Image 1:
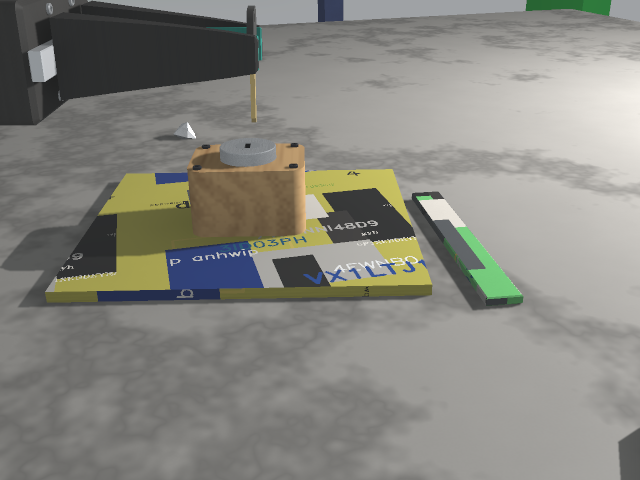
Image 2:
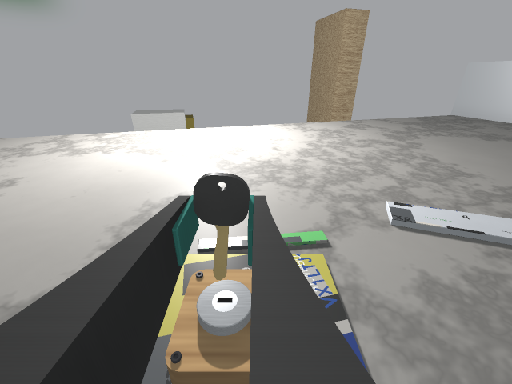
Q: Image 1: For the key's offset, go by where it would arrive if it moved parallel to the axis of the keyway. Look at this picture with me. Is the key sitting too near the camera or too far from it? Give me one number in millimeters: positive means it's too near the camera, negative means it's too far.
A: -2 mm
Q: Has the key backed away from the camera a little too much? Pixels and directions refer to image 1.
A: Yes
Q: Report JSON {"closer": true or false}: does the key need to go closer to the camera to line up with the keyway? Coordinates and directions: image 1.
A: {"closer": true}
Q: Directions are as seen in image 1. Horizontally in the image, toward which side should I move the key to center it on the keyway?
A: The left.
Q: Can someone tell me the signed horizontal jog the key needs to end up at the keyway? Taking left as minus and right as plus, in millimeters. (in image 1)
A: -4 mm
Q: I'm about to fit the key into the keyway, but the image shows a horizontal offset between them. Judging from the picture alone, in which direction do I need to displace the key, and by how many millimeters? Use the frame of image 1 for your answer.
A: Left, 4 mm.
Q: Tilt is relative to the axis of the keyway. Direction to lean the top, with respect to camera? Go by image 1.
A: Away from the camera.
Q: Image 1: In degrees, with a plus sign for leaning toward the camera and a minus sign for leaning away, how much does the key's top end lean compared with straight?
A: +5.3°
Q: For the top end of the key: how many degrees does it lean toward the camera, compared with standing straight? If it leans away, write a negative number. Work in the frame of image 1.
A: +5.3°
